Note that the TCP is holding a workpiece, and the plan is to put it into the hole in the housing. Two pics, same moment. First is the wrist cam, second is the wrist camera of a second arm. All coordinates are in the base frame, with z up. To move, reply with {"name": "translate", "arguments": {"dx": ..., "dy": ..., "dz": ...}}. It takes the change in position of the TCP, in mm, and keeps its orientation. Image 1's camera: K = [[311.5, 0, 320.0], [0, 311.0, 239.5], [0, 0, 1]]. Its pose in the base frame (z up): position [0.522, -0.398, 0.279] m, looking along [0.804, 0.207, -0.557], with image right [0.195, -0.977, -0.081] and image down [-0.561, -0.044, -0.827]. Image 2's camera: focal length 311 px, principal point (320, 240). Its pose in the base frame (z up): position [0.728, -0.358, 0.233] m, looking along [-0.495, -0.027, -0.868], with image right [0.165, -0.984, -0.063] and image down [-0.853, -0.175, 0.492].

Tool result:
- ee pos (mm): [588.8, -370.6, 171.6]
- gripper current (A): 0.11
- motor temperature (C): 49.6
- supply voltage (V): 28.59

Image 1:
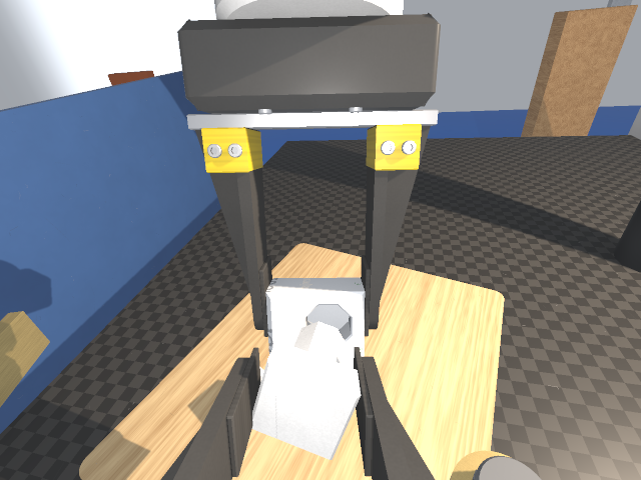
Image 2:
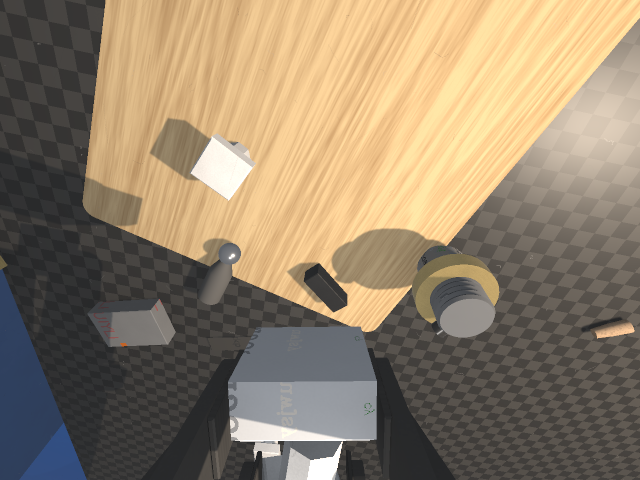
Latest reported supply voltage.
28.59 V
